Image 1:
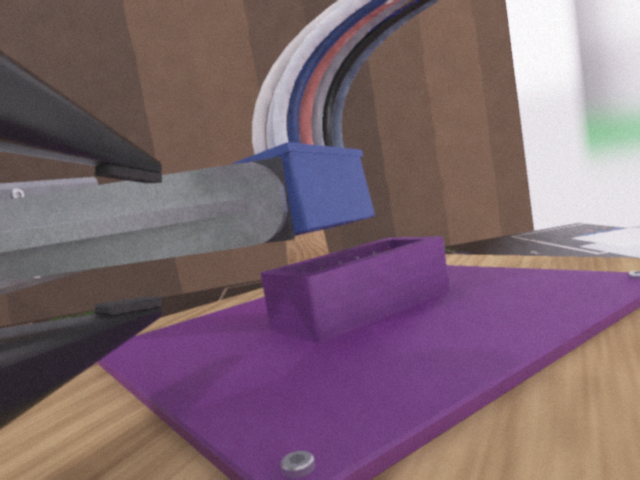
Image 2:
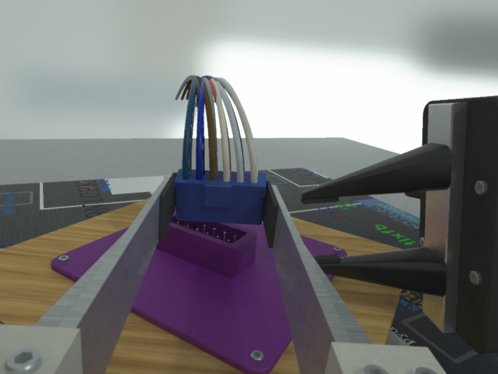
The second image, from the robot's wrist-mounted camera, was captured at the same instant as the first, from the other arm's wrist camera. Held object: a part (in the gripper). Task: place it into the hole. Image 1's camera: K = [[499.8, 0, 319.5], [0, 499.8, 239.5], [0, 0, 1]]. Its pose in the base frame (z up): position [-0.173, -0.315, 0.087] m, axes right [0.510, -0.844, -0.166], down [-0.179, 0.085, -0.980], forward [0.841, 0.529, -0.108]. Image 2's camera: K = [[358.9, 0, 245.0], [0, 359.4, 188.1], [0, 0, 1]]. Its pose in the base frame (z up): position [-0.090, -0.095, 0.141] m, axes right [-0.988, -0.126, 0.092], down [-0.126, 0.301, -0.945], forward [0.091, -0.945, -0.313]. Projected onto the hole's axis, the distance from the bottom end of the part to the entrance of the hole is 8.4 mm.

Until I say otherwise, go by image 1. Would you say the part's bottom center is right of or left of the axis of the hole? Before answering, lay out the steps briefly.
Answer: Bottom at [323, 228], hole at [354, 254]
Gap along the axis ≈ 8.4 mm
Pushed straight in, it lands at [328, 261]
Its miss has a component of 26.7 px left
Scale that way ≈ 3.84 px/mm
Offset = 26.7 / 3.84 = 7.0 mm
Answer: Left

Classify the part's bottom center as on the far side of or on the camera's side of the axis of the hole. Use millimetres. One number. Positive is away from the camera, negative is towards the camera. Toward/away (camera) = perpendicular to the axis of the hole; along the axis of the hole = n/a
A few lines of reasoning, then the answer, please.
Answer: Image 1: bottom at [323, 228], hole at [354, 254]
Image 2: bottom at [220, 215], hole at [206, 226]
Let g be the gap along the axis, d the offset away from image 1's camera, and s the offset to the right in image 1
s ≈ -6.9 mm
In image 1 it looks 7.7 mm out along the axis: 0.99 g + 0.15 d = 7.7
In image 2 it looks 6.5 mm across the axis (right is positive): -0.95 d - 0.31 s = 6.5
Solving: g = 8.5 mm, d = -4.6 mm
Answer: -4.6

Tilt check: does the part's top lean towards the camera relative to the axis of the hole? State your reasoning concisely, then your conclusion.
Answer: If it were straight, the part would be seen about 85° from end-on
It's seen about 91° from end-on
Its top leans 91 - 85 = 6° away from the camera, so its bottom points towards the camera
Answer: No

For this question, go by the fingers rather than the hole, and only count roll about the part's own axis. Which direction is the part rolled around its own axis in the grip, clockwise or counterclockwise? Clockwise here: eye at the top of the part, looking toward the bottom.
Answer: Clockwise

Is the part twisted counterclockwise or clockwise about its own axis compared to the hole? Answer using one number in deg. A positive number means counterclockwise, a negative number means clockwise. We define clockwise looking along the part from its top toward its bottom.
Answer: 27

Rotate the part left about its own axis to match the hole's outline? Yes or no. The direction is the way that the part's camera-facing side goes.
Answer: Yes

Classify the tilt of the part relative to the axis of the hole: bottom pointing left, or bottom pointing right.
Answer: Right

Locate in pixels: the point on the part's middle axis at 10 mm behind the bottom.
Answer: [313, 190]

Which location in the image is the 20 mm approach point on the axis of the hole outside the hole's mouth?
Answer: [342, 179]

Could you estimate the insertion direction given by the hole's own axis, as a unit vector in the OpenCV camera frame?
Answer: [0.17, 0.98, 0.11]

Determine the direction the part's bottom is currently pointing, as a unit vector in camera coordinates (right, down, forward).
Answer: [0.25, 0.97, 0.00]

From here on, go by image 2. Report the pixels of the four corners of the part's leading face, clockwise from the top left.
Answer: [182, 205], [262, 209], [262, 225], [175, 220]

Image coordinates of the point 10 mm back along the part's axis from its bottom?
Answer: [220, 196]

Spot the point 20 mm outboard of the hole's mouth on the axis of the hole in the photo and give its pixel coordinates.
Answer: [208, 187]

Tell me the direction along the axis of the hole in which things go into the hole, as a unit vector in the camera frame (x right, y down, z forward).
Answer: [-0.09, 0.95, 0.31]

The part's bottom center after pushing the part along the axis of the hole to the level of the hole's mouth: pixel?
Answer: [219, 231]
